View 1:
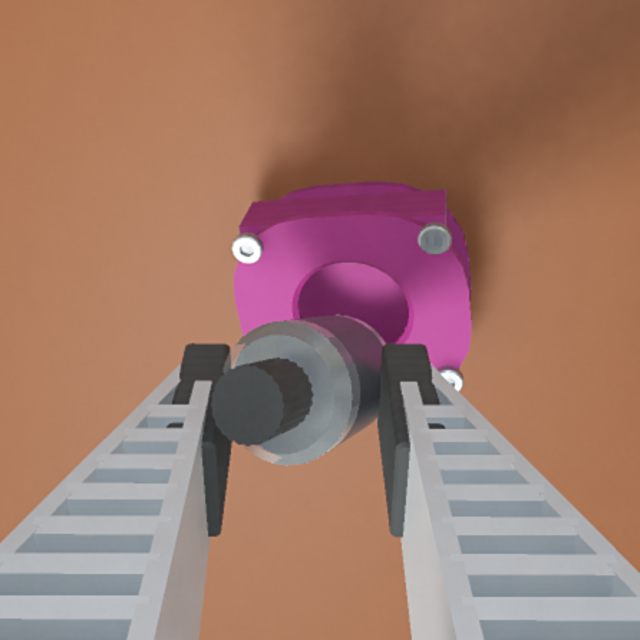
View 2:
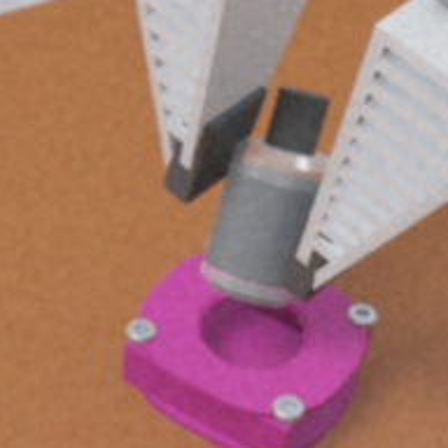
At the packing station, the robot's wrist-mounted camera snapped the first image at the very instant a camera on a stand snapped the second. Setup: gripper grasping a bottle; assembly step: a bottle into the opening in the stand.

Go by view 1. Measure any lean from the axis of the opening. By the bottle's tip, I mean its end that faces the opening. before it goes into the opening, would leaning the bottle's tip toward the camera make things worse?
no
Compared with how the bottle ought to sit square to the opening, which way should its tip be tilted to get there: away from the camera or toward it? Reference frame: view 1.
Toward it
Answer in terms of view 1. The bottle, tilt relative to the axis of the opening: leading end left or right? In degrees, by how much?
Right, 15 deg
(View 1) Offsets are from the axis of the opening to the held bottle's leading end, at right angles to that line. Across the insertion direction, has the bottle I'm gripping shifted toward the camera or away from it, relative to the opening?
It has shifted away from the camera.
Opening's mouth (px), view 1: (352, 313)
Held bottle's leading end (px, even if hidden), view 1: (341, 372)
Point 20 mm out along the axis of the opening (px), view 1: (337, 375)
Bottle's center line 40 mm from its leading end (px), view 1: (258, 401)
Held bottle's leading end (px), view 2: (247, 292)
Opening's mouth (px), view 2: (252, 327)
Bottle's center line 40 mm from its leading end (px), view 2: (299, 111)
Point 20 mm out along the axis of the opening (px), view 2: (263, 264)
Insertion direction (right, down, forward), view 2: [0.01, 0.71, 0.71]
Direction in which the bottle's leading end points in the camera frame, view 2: [-0.23, 0.94, 0.26]
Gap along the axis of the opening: 14 mm
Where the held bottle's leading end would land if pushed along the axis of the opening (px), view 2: (240, 336)
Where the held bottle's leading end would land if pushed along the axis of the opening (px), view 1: (351, 329)
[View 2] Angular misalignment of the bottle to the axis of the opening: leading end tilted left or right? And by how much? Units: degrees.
Left, 7 deg
